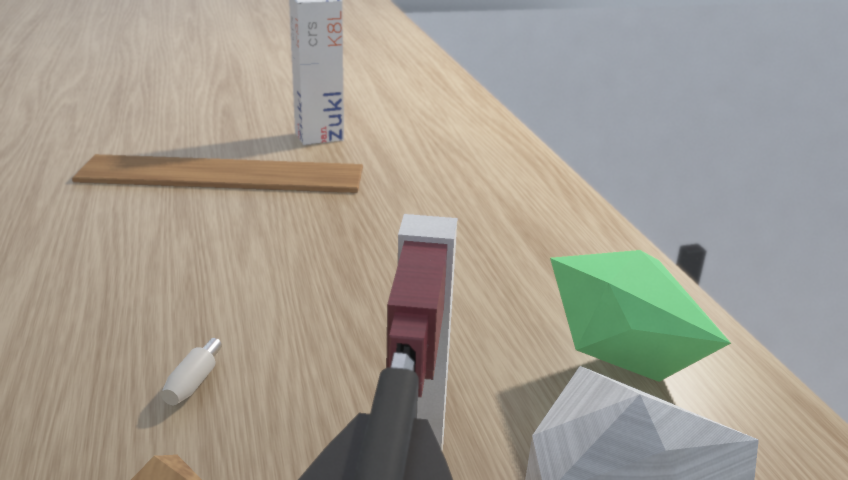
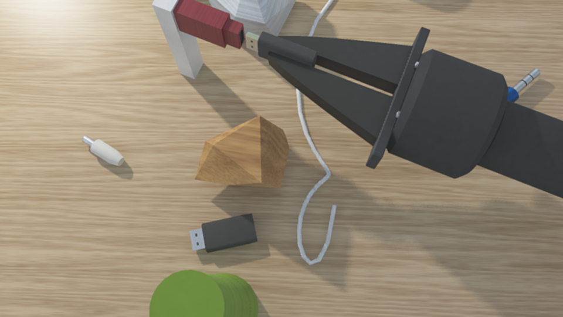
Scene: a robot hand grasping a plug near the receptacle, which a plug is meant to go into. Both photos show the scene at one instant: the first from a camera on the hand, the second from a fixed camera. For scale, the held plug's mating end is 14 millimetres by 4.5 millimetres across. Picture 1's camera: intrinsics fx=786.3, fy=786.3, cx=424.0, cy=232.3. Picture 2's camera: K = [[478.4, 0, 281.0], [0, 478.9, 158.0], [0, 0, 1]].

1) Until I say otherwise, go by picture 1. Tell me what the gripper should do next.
It's lined up and straight, so slide it straight in.
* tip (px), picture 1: (403, 377)
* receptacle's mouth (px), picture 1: (405, 368)
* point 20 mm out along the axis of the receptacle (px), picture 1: (393, 425)
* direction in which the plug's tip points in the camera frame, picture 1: [0.10, -0.47, 0.88]
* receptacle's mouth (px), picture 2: (241, 36)
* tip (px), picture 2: (247, 38)
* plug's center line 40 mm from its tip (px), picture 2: (306, 61)
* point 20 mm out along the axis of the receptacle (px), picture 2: (271, 48)
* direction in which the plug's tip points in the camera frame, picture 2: [-0.92, -0.37, 0.11]
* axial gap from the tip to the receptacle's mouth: 3.6 mm
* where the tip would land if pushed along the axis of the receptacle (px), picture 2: (241, 36)
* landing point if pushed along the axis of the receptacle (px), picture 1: (405, 367)
